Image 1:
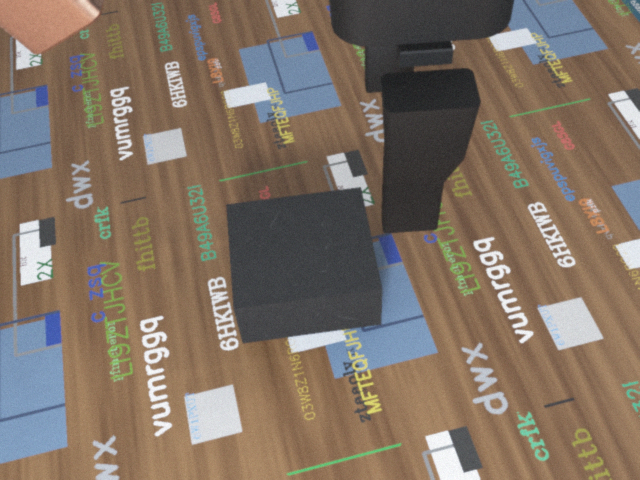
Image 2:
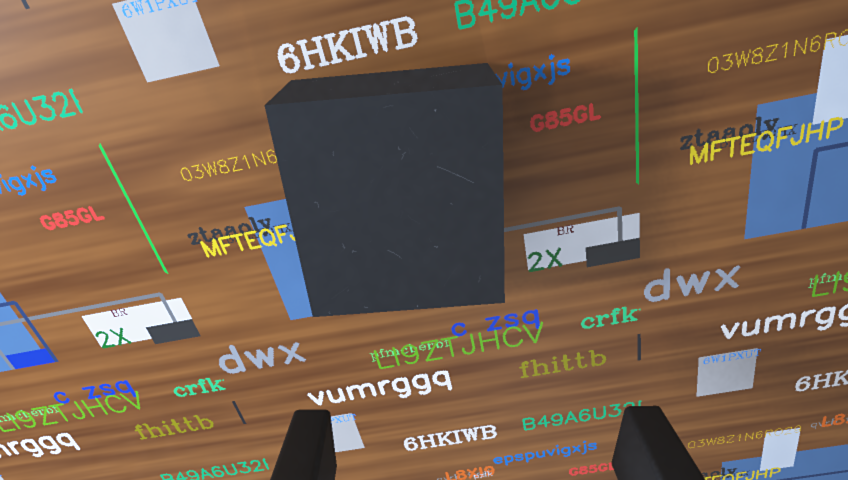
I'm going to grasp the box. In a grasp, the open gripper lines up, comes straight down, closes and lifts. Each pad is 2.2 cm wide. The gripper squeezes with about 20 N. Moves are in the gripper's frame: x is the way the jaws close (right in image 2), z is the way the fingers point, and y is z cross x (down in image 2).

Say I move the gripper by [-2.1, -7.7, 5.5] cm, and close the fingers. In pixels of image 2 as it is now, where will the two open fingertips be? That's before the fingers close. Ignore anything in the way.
[260, 82] and [521, 80]

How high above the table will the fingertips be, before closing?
1.3 cm

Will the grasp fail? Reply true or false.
false

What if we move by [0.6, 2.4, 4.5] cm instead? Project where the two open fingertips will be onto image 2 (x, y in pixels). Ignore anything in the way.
[375, 383] and [580, 380]

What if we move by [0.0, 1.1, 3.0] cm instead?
[350, 386] and [578, 384]
